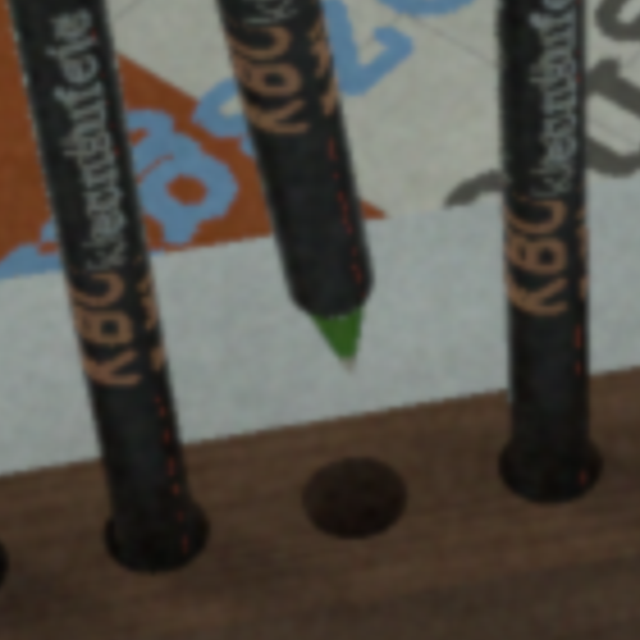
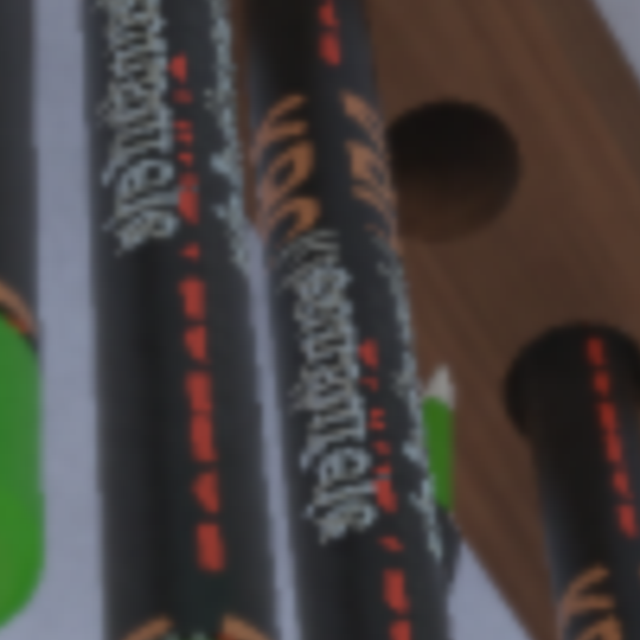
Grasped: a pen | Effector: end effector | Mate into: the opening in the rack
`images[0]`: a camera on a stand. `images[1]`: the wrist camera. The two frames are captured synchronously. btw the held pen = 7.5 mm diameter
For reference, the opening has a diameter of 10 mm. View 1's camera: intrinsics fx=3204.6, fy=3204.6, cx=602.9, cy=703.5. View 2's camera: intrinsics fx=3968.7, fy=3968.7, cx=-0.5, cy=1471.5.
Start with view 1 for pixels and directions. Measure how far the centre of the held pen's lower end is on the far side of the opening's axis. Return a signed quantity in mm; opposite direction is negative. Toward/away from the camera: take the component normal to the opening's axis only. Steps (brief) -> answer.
View 1: leading end at (350, 369), opening at (355, 497)
View 2: leading end at (443, 372), opening at (442, 172)
Let g be the gap along the axis, d the offset away from view 1's camera, and s the offset to the right in view 1
s ≈ 0.7 mm
In view 1 it looks 11.4 mm out along the axis: 0.63 g + 0.78 d = 11.4
In view 2 it looks -1.8 mm across the axis (right is positive): 0.97 d + 0.26 s = -1.8
Solving: g = 20.6 mm, d = -2.0 mm
Answer: -2.0
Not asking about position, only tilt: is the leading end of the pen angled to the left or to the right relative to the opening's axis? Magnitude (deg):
Right, 3 deg
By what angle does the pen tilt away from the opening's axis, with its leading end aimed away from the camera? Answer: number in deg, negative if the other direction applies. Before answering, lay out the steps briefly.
If it were straight, the pen would be seen about 41° from end-on
It's seen about 28° from end-on
Its tail end leans 41 - 28 = 13° nearer to the camera, so its leading end points further from the camera
Answer: 13
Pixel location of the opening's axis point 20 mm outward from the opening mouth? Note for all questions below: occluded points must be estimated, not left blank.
(340, 358)
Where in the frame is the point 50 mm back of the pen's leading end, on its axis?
(282, 62)
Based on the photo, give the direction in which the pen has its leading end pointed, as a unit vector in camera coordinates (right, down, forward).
[0.03, 0.36, 0.93]
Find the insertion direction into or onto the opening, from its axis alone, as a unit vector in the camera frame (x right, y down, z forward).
[0.00, 0.57, 0.82]
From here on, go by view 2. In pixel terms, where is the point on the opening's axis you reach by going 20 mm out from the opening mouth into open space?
(468, 342)
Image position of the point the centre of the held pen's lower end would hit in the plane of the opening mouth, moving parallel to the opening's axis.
(417, 195)
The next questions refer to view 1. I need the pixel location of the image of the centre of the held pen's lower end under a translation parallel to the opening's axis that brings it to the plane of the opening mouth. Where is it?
(364, 514)
